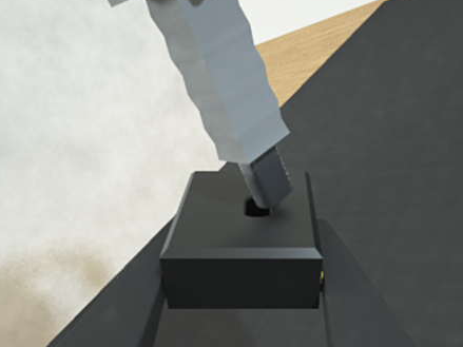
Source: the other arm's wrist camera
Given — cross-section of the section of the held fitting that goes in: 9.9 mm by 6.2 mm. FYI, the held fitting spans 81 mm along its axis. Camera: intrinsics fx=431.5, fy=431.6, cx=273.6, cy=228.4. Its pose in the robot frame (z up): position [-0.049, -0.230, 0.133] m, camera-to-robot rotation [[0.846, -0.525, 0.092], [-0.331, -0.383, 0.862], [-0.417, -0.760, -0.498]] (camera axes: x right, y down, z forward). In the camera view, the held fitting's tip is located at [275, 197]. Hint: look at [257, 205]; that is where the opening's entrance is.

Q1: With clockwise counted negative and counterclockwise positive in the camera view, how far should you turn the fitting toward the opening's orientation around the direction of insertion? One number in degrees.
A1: +45.0°
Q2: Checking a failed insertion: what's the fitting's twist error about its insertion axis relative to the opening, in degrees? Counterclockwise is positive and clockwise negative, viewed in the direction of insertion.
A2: -45.0°
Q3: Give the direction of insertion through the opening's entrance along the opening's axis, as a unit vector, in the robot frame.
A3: [-0.39, 0.14, -0.91]
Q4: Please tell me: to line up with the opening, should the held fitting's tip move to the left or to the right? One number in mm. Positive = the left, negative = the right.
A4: 5
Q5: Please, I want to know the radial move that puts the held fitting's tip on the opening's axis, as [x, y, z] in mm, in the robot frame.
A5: [-3.9, 1.3, 1.9]
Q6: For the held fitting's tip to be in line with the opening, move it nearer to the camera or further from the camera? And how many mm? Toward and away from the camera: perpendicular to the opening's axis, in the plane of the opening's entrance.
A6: 0 mm
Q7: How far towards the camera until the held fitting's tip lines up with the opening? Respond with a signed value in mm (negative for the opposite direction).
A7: 0
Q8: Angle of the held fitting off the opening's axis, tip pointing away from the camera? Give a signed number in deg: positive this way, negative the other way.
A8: 0.6
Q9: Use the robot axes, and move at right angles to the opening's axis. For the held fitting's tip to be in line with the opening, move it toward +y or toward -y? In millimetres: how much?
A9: 1 mm +y
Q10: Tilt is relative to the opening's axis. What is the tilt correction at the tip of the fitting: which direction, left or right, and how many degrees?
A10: Left, 20.2°
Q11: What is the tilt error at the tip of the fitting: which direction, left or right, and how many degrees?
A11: Right, 20.2°
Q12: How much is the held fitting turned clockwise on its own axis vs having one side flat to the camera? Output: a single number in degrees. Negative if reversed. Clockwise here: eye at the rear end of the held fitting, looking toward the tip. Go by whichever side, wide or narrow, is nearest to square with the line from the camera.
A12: -34.3
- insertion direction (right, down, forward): [0.00, 0.84, 0.54]
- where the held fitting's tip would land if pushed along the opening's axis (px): [275, 205]
